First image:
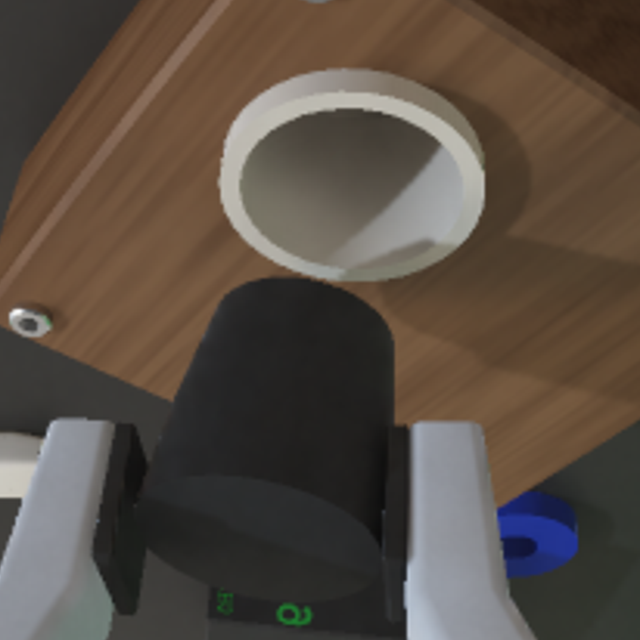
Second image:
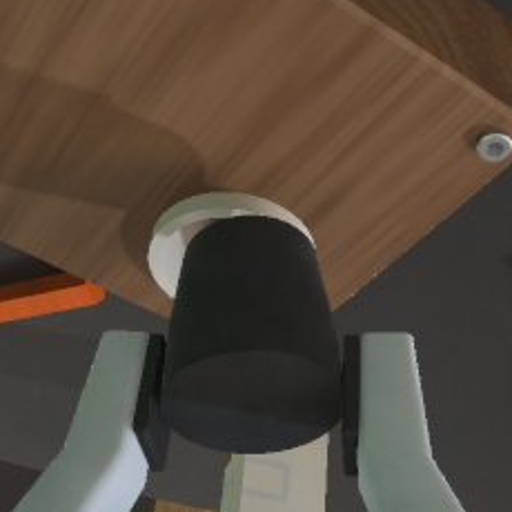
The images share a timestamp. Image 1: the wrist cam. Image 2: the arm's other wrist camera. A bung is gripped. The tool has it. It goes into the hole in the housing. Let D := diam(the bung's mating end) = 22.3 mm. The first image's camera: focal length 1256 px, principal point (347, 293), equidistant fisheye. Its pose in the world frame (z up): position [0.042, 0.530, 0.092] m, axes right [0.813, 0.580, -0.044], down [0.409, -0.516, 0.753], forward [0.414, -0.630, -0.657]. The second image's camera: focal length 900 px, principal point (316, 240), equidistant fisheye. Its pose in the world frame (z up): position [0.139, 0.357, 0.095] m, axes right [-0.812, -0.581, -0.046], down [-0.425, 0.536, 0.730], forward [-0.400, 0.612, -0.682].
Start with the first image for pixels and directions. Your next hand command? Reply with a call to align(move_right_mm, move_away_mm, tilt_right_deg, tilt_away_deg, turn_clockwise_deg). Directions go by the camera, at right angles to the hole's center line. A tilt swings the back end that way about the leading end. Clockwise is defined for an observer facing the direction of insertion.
align(3.9, -12.2, 6, -1, 0)
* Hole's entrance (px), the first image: (351, 193)
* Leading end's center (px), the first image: (303, 337)
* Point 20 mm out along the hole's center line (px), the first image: (342, 347)
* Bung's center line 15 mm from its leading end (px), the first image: (275, 457)
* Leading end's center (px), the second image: (249, 262)
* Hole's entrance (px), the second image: (230, 267)
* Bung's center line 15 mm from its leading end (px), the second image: (251, 345)
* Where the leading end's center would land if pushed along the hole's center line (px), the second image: (255, 216)
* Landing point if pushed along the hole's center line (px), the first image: (308, 271)
